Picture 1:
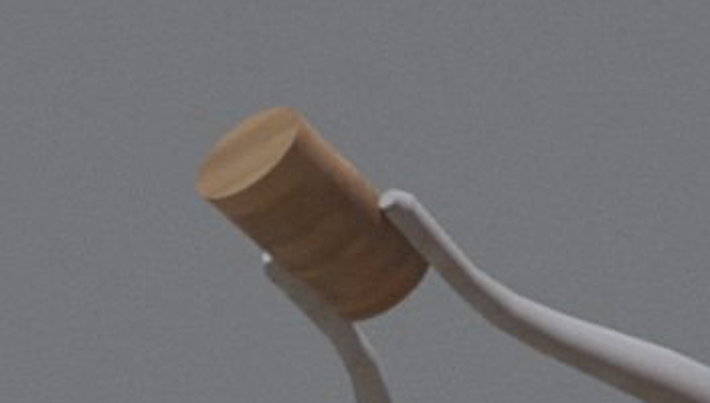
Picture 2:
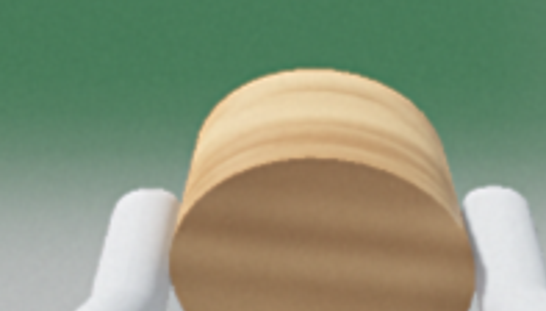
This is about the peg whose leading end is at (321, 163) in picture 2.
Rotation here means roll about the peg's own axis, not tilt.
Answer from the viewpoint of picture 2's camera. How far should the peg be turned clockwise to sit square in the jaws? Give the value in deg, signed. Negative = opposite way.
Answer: -7
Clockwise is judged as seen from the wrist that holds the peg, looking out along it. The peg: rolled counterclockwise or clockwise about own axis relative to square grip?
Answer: Clockwise
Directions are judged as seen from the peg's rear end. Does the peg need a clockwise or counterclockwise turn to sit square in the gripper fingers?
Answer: Counterclockwise
